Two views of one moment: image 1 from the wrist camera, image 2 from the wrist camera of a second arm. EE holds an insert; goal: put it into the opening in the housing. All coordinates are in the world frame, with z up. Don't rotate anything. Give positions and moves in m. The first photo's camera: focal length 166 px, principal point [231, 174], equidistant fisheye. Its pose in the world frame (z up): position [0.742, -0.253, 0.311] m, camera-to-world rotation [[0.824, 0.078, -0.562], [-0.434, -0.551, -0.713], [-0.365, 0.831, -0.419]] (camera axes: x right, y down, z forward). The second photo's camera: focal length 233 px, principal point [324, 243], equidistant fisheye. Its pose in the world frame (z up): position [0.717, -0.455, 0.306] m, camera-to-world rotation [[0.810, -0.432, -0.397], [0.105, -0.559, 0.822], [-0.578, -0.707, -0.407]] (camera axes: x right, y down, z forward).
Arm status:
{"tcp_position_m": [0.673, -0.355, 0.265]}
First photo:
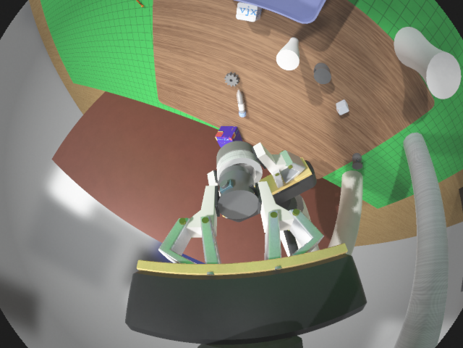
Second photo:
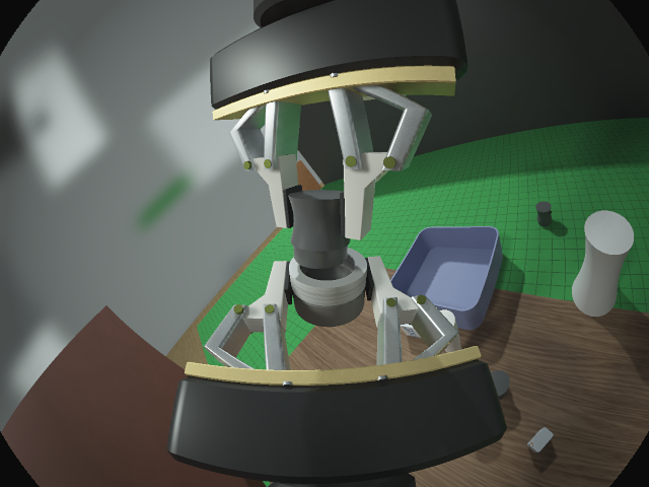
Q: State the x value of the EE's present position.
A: 0.673 m

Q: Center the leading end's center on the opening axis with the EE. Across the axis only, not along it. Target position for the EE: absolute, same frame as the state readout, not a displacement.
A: [0.677, -0.357, 0.263]
